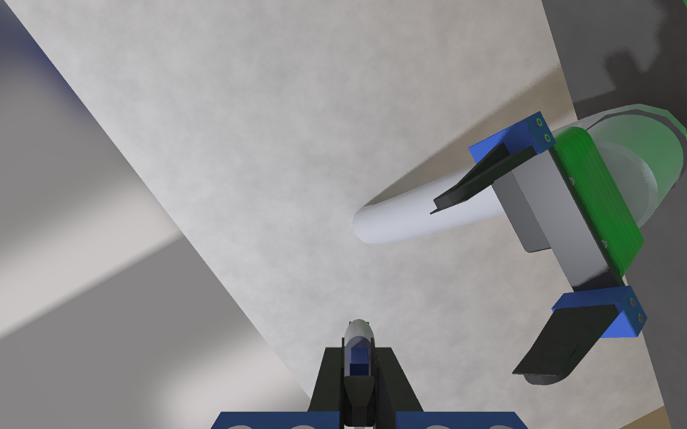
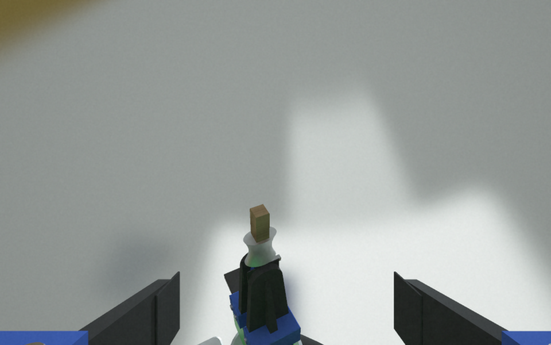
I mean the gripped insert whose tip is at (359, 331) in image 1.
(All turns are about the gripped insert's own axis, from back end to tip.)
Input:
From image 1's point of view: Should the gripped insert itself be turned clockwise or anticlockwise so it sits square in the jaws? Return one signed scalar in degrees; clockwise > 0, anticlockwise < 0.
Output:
0
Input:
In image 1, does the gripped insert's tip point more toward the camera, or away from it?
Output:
Away
